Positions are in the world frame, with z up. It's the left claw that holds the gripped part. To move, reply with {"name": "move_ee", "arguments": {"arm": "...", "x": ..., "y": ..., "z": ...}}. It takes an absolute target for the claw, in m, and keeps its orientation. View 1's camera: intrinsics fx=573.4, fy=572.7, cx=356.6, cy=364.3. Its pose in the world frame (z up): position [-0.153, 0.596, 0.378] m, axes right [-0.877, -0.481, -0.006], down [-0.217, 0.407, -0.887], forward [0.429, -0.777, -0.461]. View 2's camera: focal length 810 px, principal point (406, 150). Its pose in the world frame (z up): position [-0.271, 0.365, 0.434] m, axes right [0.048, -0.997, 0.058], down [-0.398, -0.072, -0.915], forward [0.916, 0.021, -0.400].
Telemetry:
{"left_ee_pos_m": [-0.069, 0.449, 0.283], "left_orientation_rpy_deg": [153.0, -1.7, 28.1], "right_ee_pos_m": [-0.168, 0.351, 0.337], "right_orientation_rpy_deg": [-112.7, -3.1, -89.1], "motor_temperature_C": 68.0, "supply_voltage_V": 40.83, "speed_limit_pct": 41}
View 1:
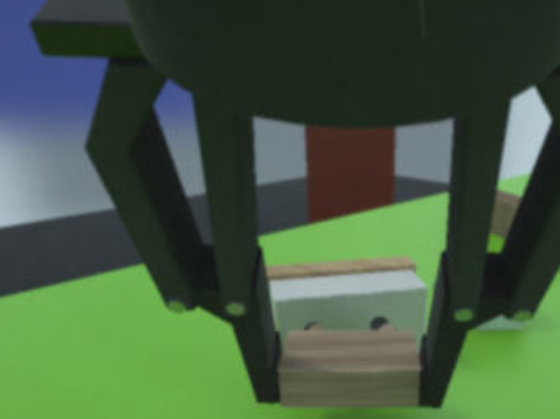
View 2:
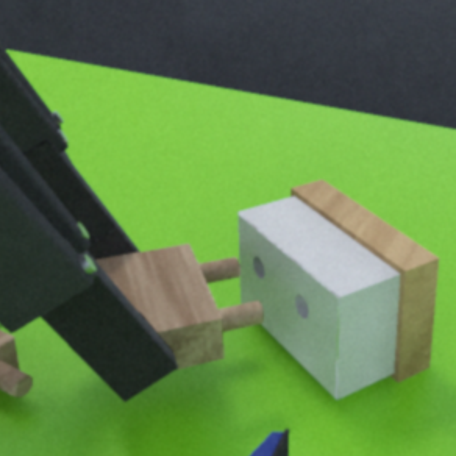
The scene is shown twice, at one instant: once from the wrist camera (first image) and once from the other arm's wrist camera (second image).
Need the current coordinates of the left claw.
[-0.069, 0.449, 0.283]
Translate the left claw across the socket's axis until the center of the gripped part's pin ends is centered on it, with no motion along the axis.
{"name": "move_ee", "arguments": {"arm": "left", "x": -0.069, "y": 0.449, "z": 0.280}}
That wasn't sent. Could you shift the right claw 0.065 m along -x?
{"name": "move_ee", "arguments": {"arm": "right", "x": -0.233, "y": 0.351, "z": 0.337}}
